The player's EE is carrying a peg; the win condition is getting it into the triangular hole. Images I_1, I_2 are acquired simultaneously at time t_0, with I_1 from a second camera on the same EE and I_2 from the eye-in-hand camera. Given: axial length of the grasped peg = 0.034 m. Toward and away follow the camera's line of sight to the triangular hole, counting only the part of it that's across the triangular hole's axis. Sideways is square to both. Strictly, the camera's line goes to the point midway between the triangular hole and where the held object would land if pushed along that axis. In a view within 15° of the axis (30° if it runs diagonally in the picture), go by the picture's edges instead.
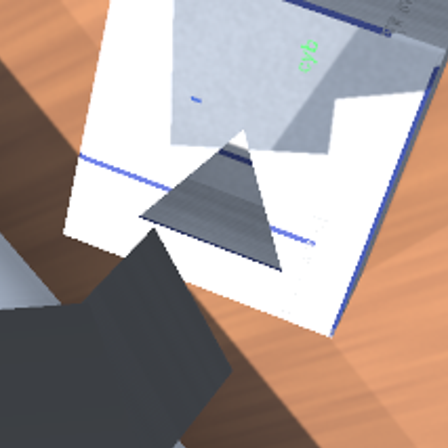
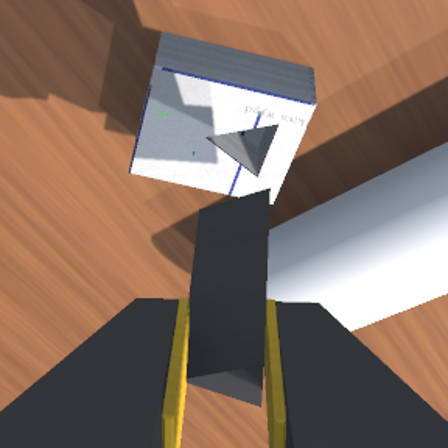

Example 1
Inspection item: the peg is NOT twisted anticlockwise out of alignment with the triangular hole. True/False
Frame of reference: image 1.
False
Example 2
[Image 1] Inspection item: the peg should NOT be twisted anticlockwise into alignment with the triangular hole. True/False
True
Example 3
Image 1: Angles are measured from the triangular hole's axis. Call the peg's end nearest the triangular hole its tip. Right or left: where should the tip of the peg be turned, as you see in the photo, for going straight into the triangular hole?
left
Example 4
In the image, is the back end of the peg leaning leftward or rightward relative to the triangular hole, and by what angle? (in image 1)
Leftward, 7°
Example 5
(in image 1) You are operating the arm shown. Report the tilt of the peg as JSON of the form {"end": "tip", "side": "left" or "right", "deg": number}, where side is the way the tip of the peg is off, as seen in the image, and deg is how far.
{"end": "tip", "side": "right", "deg": 7}
